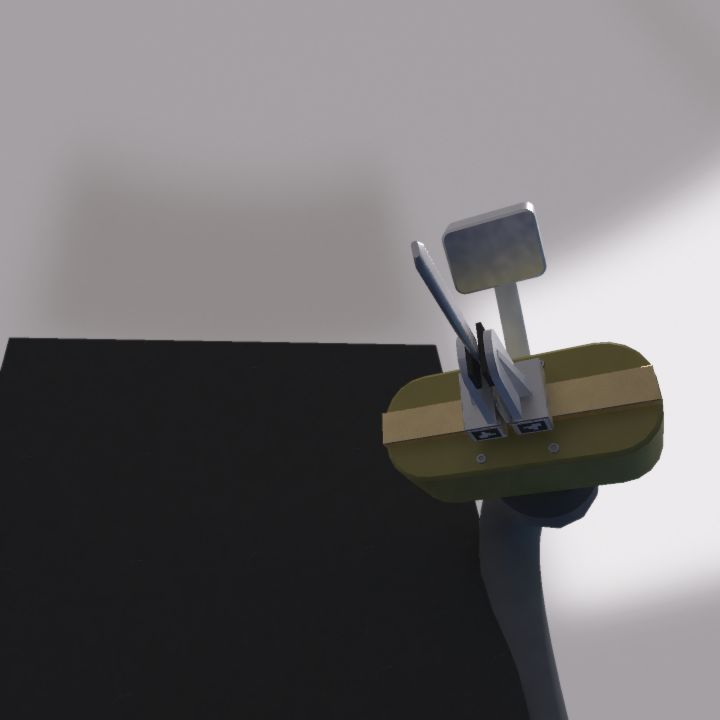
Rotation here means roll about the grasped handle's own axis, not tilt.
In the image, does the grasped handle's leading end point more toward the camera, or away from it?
toward

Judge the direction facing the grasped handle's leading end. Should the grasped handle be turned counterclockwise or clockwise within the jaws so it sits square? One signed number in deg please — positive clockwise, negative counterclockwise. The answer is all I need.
6
